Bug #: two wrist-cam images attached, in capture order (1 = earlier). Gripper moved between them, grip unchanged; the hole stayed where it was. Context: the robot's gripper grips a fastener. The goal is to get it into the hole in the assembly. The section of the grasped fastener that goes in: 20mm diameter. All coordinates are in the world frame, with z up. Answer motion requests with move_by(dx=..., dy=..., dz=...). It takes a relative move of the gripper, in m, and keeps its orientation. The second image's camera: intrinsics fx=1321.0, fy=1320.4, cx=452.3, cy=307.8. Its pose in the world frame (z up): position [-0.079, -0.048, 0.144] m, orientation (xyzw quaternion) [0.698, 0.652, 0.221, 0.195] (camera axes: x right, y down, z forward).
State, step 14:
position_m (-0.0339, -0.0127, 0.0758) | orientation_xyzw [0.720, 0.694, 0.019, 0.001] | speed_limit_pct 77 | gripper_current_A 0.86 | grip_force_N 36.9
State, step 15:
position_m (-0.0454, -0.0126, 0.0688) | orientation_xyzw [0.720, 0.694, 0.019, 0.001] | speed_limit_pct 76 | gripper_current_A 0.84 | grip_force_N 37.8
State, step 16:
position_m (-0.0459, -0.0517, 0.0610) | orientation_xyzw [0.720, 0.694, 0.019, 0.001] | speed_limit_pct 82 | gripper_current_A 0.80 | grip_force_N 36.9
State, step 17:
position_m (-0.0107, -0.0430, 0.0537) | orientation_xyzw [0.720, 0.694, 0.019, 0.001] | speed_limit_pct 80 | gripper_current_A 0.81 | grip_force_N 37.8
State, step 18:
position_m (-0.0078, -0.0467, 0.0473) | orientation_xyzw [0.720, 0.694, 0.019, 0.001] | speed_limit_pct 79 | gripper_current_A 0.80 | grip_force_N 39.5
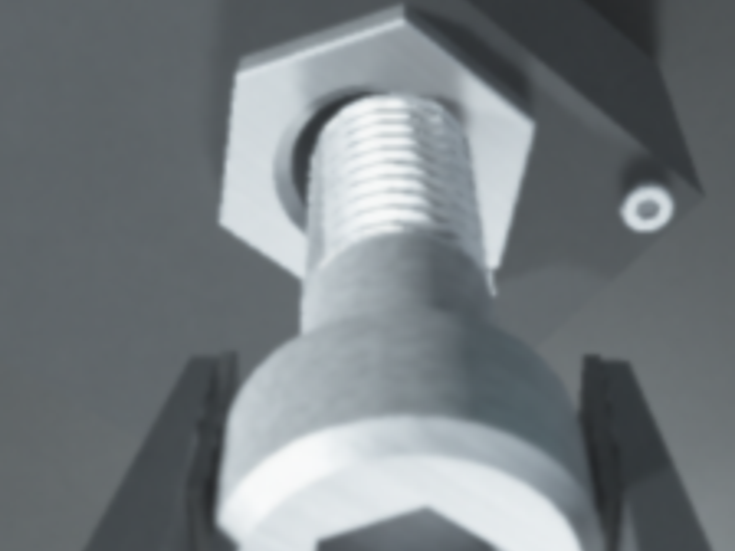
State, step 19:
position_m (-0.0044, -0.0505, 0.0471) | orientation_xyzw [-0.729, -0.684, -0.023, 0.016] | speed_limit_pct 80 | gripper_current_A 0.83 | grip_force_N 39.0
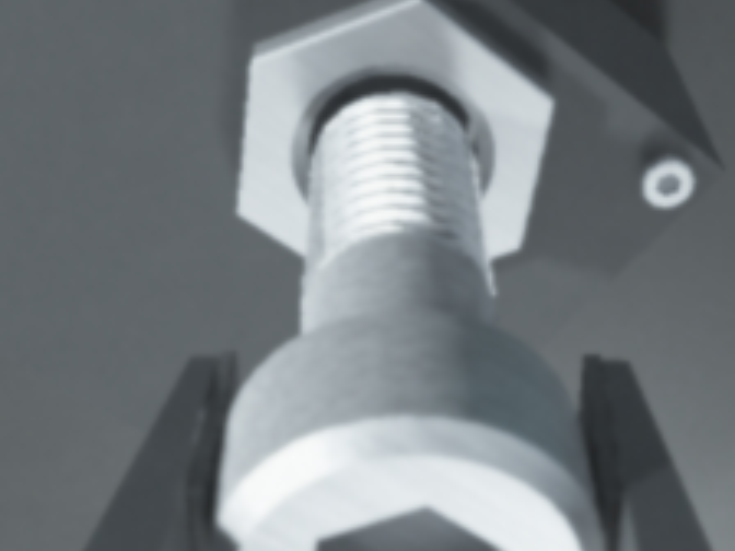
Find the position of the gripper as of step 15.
(-0.0454, -0.0126, 0.0688)
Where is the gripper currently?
(-0.0044, -0.0505, 0.0471)
